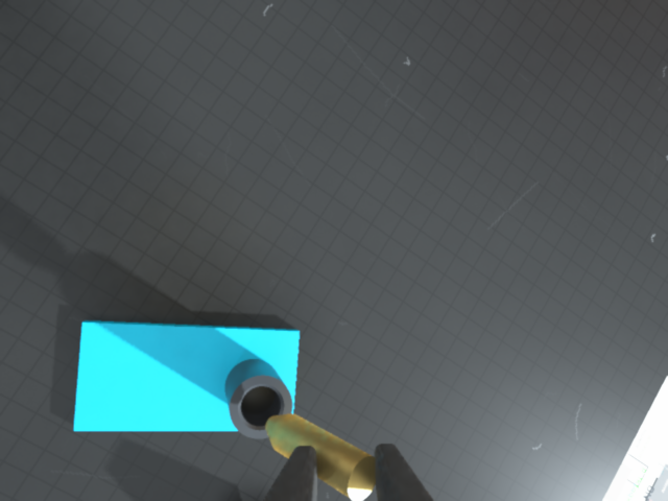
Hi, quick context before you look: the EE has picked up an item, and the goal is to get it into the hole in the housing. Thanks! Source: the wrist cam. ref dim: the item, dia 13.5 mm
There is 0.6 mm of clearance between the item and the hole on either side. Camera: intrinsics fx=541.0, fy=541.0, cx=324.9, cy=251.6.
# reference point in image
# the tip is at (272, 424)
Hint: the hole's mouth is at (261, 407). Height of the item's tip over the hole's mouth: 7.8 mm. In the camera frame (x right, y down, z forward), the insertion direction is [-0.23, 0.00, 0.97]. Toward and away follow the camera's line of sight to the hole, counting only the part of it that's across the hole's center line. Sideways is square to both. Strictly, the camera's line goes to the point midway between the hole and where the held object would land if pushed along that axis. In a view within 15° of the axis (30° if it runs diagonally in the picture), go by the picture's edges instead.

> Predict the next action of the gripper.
Swing the item's back end 24 deg to the left and 20 deg nearer to the camera, pivoting on its tip. Shift the item 0.0012 m to the left and 0.0049 m nearer to the camera. Then guide it straight in.
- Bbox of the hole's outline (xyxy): [241, 387, 281, 427]
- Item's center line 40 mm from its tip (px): (354, 472)
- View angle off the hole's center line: 17 deg
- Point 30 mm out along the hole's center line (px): (272, 434)
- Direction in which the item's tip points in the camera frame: [-0.69, -0.14, 0.72]
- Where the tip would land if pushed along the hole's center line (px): (269, 417)
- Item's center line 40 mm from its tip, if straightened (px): (291, 468)
